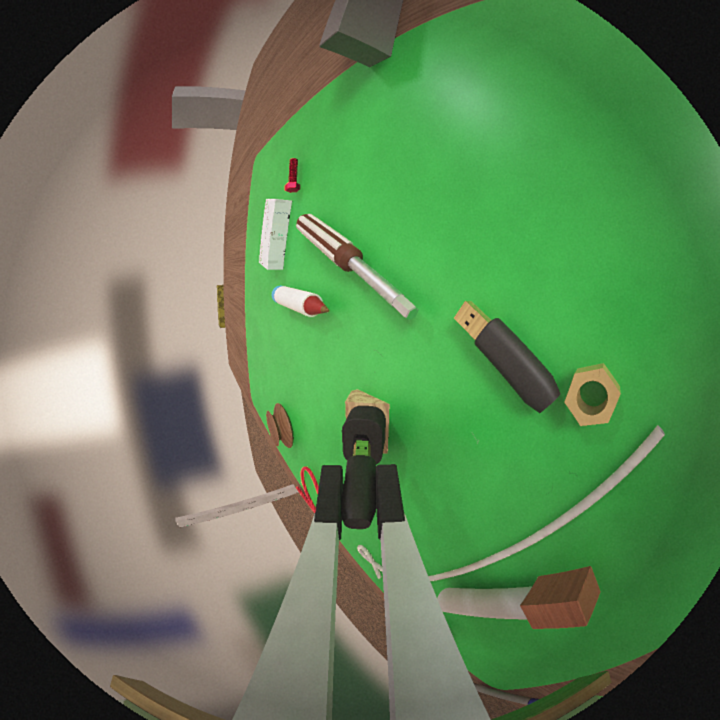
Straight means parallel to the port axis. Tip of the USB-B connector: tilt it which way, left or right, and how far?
9° to the right
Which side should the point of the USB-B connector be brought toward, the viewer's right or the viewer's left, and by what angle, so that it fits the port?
The viewer's right, 9°
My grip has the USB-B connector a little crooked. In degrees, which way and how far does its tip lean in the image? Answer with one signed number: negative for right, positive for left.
9°
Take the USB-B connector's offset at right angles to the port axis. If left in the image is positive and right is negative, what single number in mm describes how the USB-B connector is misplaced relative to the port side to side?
-1.5 mm
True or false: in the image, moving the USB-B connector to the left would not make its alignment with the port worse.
True
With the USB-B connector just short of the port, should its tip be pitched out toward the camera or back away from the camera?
Back away from the camera
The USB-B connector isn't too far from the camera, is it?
No, it isn't.
